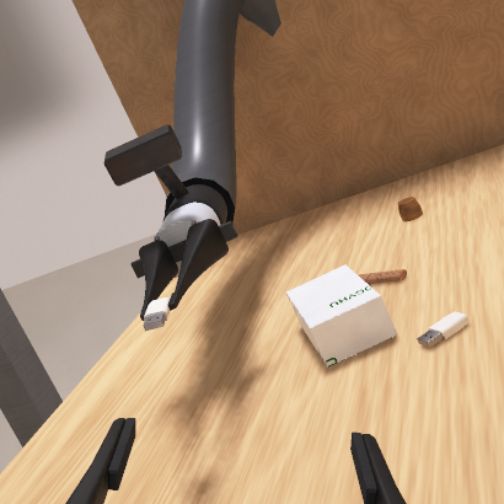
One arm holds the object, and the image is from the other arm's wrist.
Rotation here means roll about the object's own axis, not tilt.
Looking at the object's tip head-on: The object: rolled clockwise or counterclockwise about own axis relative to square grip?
Clockwise

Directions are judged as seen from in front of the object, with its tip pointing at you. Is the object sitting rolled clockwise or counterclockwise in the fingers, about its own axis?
Clockwise

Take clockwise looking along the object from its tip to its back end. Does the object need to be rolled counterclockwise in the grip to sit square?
Yes
